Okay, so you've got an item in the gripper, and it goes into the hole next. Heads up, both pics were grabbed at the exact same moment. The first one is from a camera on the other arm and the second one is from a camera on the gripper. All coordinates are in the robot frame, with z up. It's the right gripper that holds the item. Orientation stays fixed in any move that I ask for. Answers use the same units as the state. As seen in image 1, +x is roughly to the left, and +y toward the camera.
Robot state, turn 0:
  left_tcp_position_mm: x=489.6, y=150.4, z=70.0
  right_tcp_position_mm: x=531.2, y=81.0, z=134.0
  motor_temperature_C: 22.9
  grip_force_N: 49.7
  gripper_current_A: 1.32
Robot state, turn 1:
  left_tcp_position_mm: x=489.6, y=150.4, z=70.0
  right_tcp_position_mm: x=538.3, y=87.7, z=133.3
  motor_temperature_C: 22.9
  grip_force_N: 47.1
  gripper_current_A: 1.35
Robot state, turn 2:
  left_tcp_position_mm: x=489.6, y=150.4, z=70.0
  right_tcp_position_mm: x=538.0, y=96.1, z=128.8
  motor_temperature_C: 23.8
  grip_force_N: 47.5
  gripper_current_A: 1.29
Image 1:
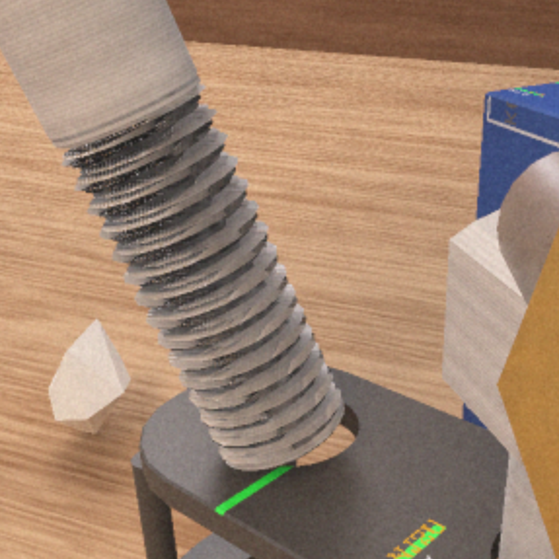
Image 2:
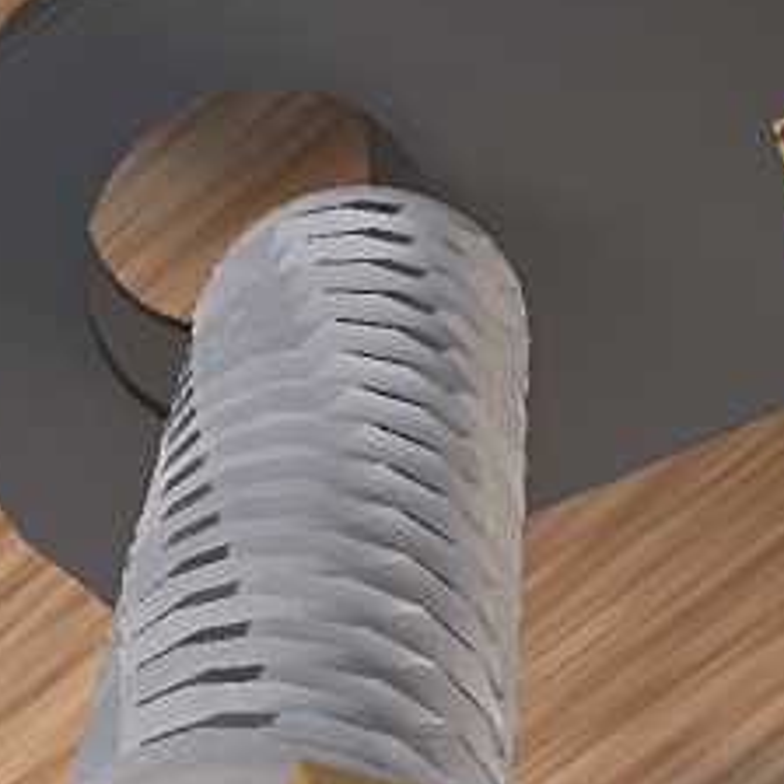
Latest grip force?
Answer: 47.5 N
